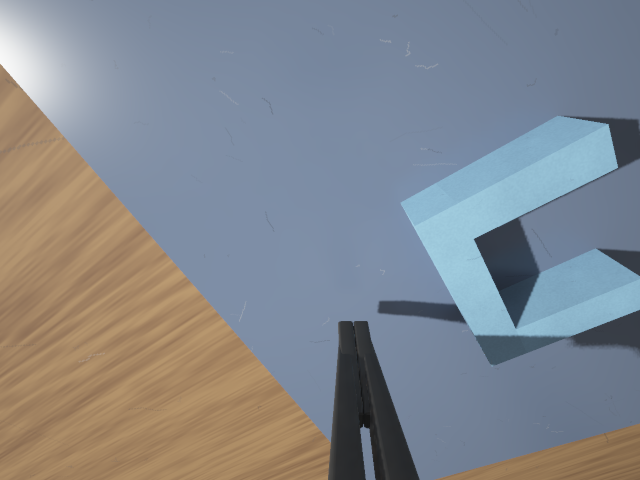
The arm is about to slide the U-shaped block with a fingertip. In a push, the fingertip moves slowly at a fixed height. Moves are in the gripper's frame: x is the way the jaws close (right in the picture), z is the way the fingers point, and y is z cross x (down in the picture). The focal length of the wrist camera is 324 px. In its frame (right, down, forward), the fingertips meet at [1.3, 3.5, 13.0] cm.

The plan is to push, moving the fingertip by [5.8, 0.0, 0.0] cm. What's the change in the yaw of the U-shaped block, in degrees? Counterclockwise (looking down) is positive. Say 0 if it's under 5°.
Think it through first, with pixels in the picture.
The push goes from [352, 327] to [498, 324].
In the picture, it goes mostly right.
The center of mass is at [505, 260]. Projected to the push's height, it's at [511, 266].
The push's line passes below the center of mass.
Pushing right, below the center of mass, turns it counterclockwise.
Answer: 19
